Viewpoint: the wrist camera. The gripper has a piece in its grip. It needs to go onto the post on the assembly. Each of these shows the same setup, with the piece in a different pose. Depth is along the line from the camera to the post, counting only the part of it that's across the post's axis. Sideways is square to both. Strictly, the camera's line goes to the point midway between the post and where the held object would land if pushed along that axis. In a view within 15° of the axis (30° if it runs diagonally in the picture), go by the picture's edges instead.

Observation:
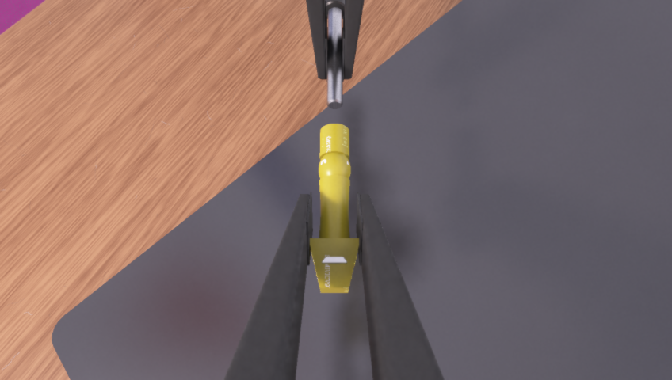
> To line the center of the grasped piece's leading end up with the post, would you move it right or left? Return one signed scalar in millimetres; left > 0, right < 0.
0.0
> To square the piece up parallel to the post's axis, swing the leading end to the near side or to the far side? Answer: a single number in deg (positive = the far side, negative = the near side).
0
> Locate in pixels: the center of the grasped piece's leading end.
(334, 130)

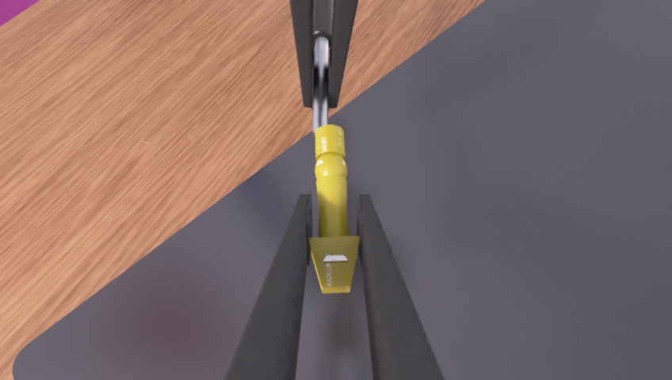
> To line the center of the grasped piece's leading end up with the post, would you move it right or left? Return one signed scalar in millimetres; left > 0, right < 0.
3.7
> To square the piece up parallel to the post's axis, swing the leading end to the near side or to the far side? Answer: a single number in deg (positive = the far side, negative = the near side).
0
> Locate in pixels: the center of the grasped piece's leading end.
(329, 132)

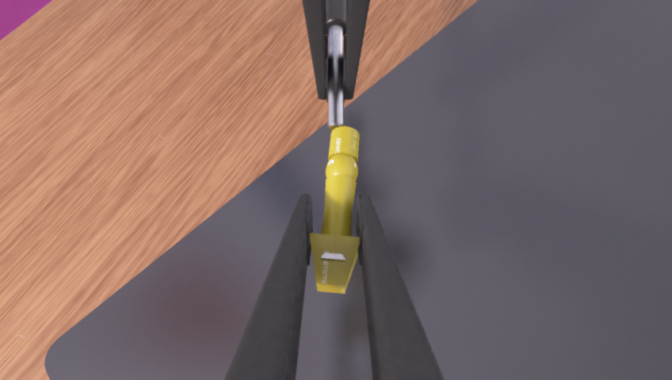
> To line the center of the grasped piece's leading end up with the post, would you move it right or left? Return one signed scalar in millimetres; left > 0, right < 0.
3.8
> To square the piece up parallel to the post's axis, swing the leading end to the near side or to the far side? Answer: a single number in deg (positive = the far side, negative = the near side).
-4
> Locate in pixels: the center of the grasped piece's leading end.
(345, 134)

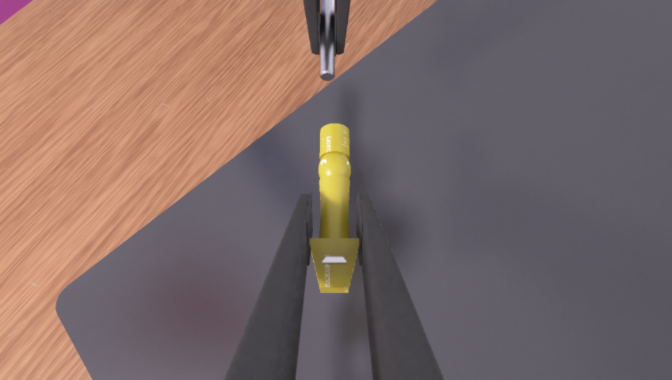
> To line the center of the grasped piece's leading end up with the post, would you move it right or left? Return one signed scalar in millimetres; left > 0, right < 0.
3.3
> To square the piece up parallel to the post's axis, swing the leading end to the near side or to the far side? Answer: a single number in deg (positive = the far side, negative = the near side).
0
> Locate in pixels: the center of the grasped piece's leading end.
(334, 130)

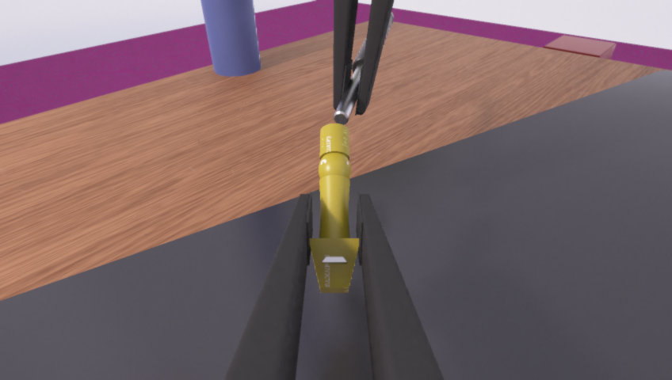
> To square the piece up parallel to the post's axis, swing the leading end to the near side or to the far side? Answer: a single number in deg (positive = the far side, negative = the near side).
21
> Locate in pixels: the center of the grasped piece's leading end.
(334, 130)

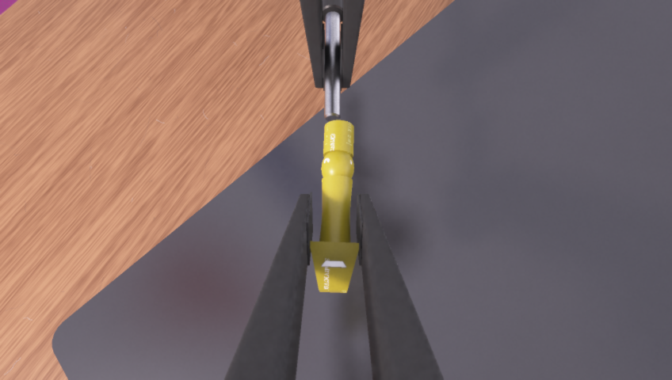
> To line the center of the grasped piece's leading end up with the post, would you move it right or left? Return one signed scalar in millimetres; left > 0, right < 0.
2.7
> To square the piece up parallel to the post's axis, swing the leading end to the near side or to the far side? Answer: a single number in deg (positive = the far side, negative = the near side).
2
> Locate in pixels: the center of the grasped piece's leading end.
(339, 126)

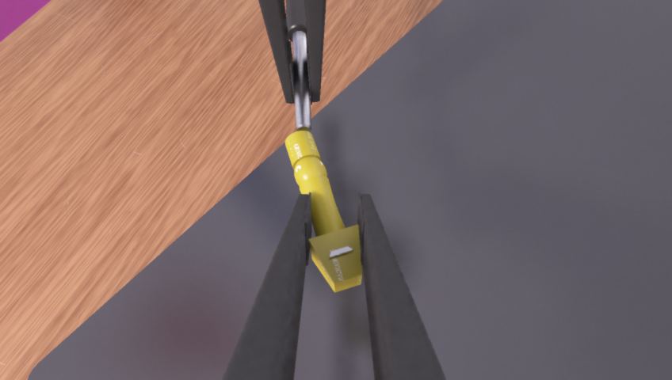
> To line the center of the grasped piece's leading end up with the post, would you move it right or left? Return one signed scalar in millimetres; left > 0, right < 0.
-2.1
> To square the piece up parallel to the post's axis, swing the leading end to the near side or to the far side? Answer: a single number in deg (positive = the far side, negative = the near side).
-6
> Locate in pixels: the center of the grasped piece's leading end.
(298, 139)

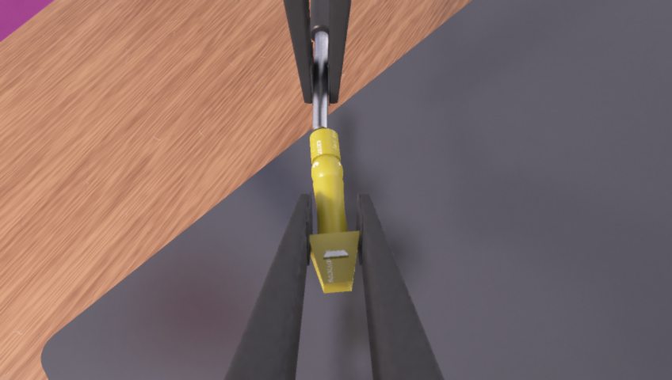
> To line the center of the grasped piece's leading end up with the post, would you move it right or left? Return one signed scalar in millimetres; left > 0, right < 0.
1.7
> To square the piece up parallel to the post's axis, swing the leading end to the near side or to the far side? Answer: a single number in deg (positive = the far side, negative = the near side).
-7
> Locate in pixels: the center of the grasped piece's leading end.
(323, 137)
